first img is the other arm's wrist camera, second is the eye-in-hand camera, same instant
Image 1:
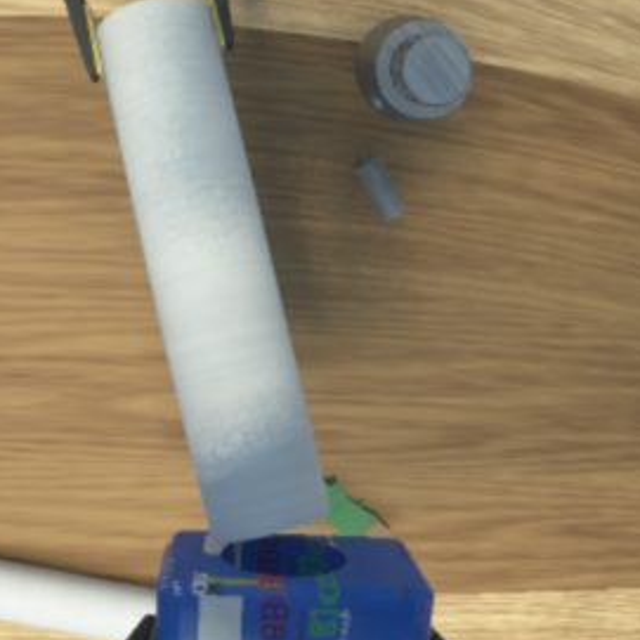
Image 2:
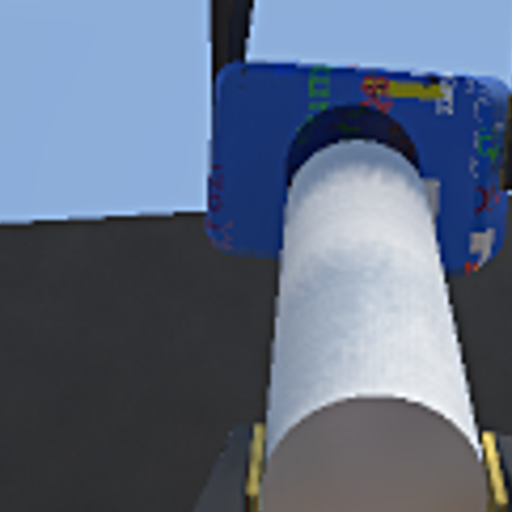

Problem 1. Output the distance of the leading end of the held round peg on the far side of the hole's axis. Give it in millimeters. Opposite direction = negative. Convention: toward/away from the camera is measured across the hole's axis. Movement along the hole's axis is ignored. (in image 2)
-0.2

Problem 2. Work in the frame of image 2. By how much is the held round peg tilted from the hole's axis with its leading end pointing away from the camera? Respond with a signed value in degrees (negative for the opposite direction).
11

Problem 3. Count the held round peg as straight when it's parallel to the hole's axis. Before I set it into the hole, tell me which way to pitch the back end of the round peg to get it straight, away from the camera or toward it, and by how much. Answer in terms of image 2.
Away from the camera by 11°

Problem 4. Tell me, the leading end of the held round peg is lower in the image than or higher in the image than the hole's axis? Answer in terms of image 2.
lower

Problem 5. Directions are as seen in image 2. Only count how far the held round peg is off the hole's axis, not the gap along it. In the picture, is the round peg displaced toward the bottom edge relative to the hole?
Yes

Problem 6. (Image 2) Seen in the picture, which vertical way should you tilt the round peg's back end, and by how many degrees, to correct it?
Up, 15°

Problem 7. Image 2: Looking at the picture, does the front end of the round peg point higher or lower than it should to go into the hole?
higher
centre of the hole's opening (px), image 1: (283, 555)
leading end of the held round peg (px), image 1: (271, 526)
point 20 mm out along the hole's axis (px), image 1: (288, 468)
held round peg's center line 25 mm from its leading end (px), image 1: (246, 420)
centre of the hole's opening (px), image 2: (352, 174)
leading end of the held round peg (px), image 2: (357, 208)
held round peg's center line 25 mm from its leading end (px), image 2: (359, 247)
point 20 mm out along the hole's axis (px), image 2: (325, 181)
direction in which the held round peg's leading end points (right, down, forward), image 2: [-0.02, -0.31, 0.95]
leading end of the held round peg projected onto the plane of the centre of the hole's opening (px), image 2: (363, 206)
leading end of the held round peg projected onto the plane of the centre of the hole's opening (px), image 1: (270, 546)

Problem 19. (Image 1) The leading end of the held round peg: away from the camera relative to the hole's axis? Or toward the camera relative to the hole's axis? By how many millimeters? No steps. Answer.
6.1 mm away
